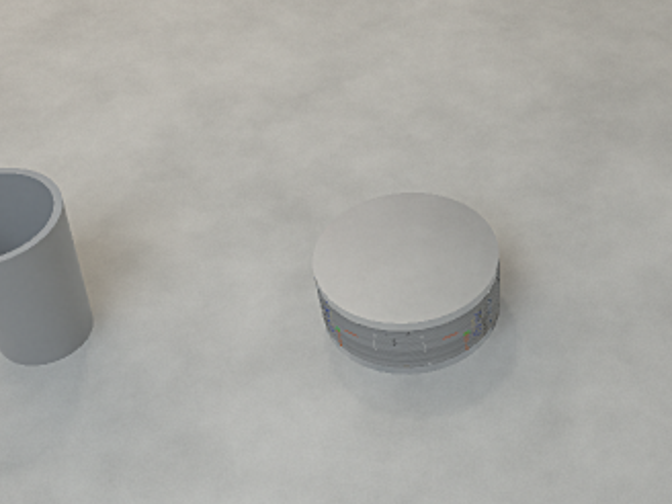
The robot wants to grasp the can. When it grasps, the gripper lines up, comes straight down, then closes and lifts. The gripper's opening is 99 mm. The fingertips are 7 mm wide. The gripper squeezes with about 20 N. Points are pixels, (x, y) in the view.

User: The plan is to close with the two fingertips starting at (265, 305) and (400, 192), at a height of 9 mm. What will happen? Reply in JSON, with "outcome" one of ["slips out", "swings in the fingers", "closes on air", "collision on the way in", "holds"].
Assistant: {"outcome": "closes on air"}
